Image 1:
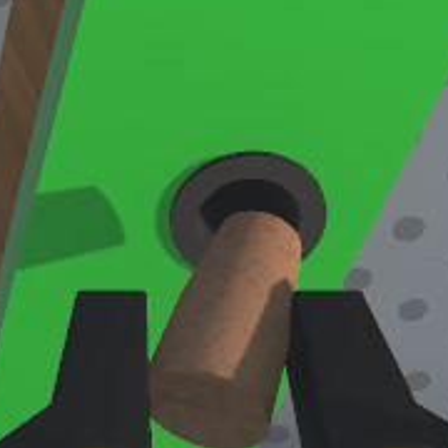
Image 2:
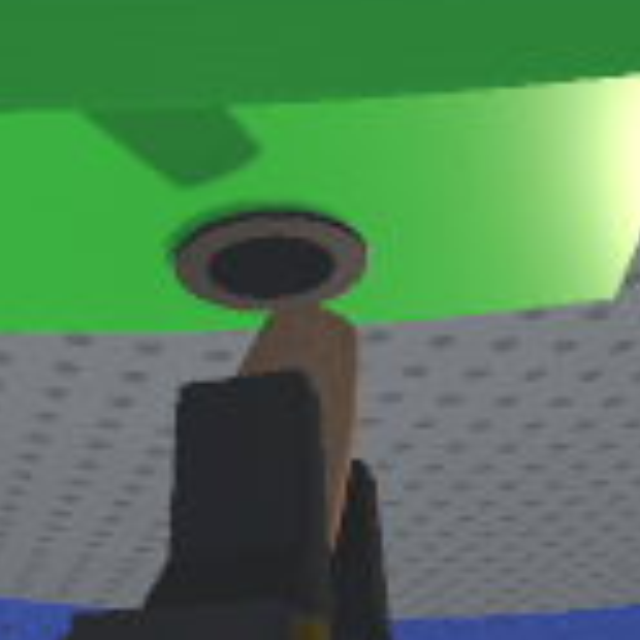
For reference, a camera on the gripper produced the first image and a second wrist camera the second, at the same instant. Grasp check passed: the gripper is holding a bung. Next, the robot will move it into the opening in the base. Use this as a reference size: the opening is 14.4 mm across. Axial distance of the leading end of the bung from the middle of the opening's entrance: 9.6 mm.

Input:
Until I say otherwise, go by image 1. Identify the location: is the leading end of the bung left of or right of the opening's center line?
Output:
right
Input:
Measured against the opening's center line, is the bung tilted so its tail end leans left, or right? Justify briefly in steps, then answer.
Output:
Tip at (260, 241)
20 mm back along its center line: (218, 363)
If it were straight, that would be at (281, 352)
The difference has a component of 64.7 px left
At about 8.97 px/mm, that's 64.7 / 8.97 = 7.2 mm
Its tail end leans asin(7.2 / 20) = 21° that way, so its tip points right
Final answer: left
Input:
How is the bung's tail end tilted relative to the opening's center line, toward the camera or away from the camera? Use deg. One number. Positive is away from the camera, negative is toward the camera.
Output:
5
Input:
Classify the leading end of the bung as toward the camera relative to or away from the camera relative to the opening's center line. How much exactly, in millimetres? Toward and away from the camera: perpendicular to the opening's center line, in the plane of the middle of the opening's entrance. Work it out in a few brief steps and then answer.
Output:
Image 1: tip at (260, 241), opening at (248, 221)
Image 2: tip at (310, 338), opening at (271, 268)
Let g be the gap along the axis, d the offset away from image 1's camera, and s the offset to the right in image 1
s ≈ 1.0 mm
In image 1 it looks 2.8 mm out along the axis: 0.6 g + 0.8 d - 0.01 s = 2.8
In image 2 it looks 7.9 mm out along the axis: 0.87 g + 0.23 d + 0.44 s = 7.9
Solving: g = 9.5 mm, d = -3.6 mm
Final answer: toward, 3.6 mm
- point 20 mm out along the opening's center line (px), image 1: (266, 319)
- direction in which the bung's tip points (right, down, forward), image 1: [0.33, -0.67, 0.66]
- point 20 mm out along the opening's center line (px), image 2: (277, 429)
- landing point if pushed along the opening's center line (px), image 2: (305, 263)
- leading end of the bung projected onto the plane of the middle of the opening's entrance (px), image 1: (251, 198)
